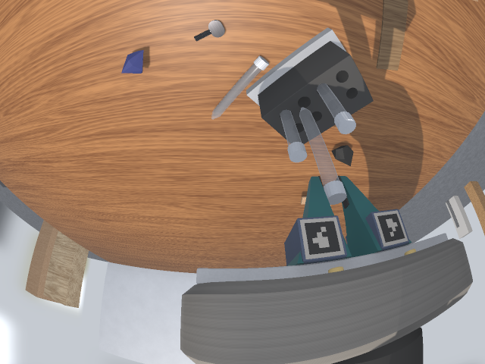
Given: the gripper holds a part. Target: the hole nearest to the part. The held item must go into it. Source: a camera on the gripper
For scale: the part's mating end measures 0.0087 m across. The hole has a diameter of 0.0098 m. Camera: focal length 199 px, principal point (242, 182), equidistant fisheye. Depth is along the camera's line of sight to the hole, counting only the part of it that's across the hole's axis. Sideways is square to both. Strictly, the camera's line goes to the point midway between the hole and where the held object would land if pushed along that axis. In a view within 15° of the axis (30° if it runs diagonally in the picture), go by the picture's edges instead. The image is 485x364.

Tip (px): (302, 108)
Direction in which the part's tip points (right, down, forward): [-0.02, -0.81, 0.59]
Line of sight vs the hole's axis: 35°
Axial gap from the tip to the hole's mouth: 0.000 m
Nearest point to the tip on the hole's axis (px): (304, 102)
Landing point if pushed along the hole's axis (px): (302, 108)
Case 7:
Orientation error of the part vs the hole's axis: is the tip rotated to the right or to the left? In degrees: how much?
0°
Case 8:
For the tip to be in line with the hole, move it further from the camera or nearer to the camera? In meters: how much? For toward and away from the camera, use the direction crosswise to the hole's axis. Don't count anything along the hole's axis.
0.004 m nearer
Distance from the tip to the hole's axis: 0.005 m
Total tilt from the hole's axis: 0°
